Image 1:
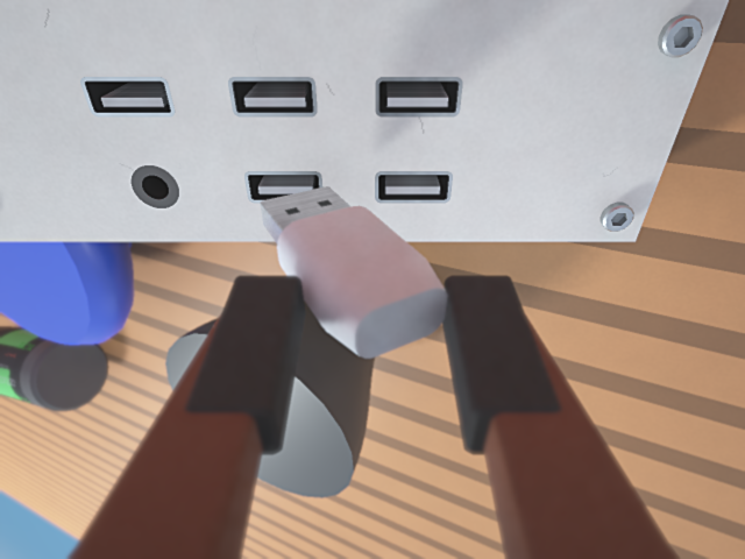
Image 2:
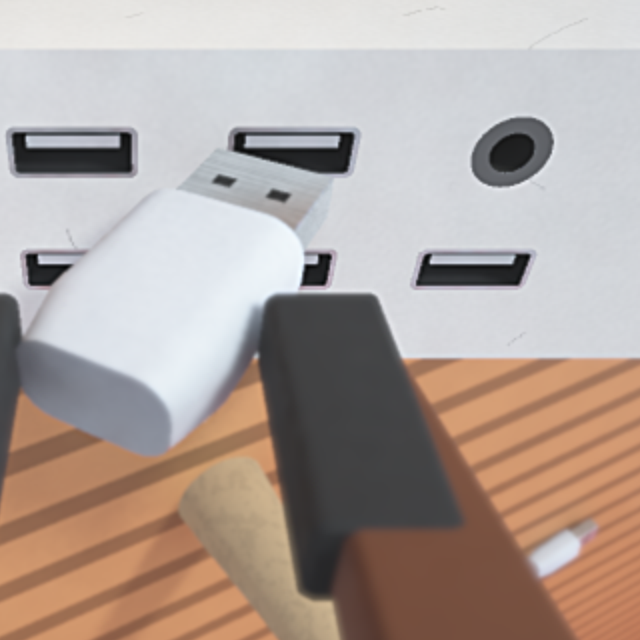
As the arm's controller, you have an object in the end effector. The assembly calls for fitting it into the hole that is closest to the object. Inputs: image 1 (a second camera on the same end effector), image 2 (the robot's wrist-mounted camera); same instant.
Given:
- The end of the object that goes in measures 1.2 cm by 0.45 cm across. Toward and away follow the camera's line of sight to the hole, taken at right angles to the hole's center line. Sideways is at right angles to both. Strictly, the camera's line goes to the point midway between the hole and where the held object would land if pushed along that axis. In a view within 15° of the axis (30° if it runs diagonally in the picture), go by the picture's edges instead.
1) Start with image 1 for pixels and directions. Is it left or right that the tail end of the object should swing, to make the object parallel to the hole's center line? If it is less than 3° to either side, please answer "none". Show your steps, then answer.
Tip at (296, 205)
30 mm back along its center line: (389, 307)
If it were straight, that would be at (260, 326)
The difference has a component of 116.5 px right
At about 8.57 px/mm, that's 116.5 / 8.57 = 13.6 mm
Its tail end leans asin(13.6 / 30) = 27° that way, so its tip points left
Answer: Left
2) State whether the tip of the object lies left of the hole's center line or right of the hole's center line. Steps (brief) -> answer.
Tip at (296, 205), hole at (284, 187)
Gap along the axis ≈ 6.3 mm
Pushed straight in, it lands at (301, 189)
Its miss has a component of 16.6 px right
Scale that way ≈ 5.84 px/mm
Offset = 16.6 / 5.84 = 2.8 mm
Answer: Right
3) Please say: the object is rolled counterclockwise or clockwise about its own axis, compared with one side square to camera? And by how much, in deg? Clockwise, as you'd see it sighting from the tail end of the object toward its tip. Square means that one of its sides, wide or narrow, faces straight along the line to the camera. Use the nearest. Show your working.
Across its tip, its midline runs from (261, 213) to (329, 197)
Square to the camera, that would run from (269, 229) to (323, 181)
So it's rolled about 32° clockwise
Answer: Clockwise, 32°
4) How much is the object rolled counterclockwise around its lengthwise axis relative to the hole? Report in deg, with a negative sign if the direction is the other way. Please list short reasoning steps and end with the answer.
Across its tip, its midline runs from (261, 213) to (329, 197)
Matched to the hole, that would run from (261, 213) to (329, 197)
So it's rolled about 0°
Answer: 0
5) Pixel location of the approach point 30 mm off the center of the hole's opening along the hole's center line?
(246, 290)
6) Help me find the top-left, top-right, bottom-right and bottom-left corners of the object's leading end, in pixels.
(259, 200), (328, 185), (330, 209), (263, 226)
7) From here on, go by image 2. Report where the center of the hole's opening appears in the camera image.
(292, 153)
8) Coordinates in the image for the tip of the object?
(272, 181)
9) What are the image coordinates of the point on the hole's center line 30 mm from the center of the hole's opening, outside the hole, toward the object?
(352, 352)
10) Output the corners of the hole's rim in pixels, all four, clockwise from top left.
(234, 131), (355, 131), (347, 173), (231, 173)
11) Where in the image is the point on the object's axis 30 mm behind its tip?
(114, 370)
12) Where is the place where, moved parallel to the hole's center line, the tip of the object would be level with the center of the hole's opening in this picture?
(264, 150)
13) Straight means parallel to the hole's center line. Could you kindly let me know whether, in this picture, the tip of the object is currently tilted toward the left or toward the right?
The tip is tilted toward the right.
